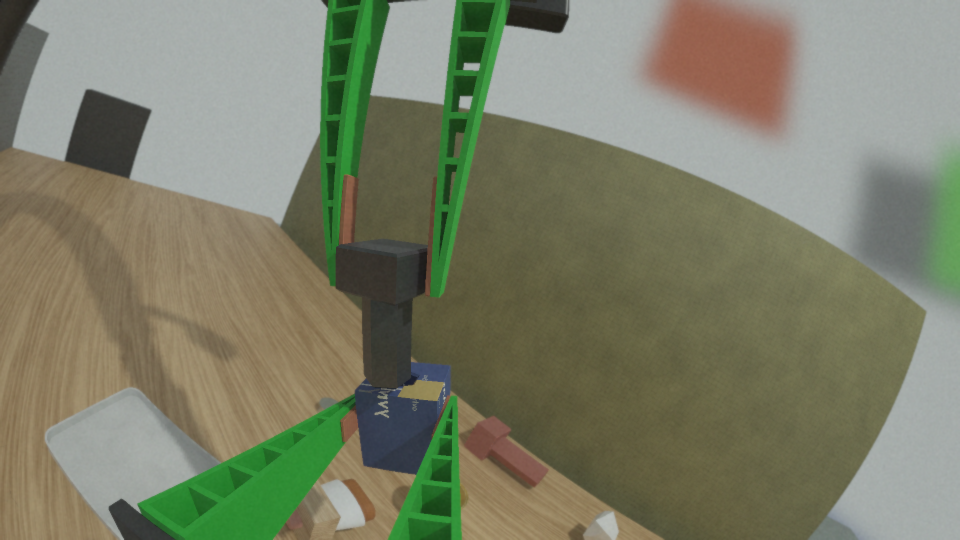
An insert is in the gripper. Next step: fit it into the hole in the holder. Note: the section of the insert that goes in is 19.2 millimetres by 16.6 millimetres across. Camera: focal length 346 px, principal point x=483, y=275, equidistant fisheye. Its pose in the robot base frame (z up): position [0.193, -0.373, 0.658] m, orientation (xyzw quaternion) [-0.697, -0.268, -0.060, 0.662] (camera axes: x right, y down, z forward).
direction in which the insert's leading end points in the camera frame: [-0.09, 0.97, 0.21]
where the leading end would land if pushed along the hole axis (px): x=387, y=393

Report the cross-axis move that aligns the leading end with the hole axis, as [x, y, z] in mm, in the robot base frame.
[-5.4, 15.4, -0.1]

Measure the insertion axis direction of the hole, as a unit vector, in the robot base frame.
[0.38, 0.13, -0.92]
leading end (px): x=387, y=379

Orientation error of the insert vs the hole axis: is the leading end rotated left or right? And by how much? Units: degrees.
1.3° left

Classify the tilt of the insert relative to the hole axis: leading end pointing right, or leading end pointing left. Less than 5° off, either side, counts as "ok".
ok

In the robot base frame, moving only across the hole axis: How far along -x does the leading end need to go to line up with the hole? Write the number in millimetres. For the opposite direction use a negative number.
5.4

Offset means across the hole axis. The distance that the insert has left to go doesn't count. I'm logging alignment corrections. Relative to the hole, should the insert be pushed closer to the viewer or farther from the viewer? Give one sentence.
It should be pushed farther from the viewer.

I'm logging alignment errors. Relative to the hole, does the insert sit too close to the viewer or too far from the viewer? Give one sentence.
It sits too close to the viewer.

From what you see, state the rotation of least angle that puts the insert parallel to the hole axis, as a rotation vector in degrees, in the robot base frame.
[-4, -4, -2]
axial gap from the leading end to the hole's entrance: 6.6 mm

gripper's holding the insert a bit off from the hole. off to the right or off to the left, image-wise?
to the left
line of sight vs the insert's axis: 59.6°

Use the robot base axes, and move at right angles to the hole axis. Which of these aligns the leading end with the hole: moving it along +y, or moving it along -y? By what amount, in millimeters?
15.4 mm +y
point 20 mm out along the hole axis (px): x=395, y=335
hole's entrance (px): x=396, y=377

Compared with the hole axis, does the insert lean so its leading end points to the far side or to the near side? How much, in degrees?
5.7° to the far side

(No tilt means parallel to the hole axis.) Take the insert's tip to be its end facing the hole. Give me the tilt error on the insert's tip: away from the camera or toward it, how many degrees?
Away from the camera, 5.7°

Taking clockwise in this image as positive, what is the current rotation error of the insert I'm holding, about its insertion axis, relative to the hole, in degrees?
+18.3°

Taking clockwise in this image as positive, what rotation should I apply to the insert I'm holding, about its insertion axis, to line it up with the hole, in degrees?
-18.3°
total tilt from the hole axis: 5.8°
